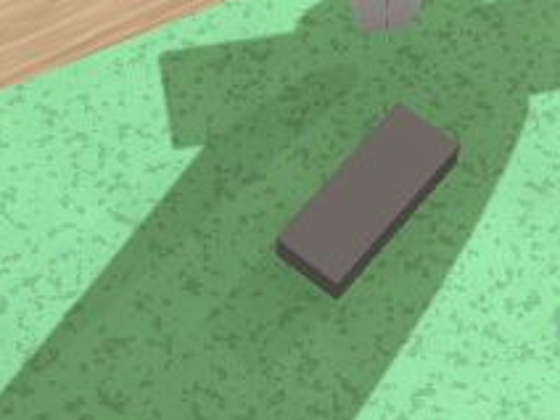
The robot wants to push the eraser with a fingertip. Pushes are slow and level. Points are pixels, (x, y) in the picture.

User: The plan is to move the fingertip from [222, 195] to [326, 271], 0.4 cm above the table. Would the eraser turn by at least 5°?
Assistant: Yes
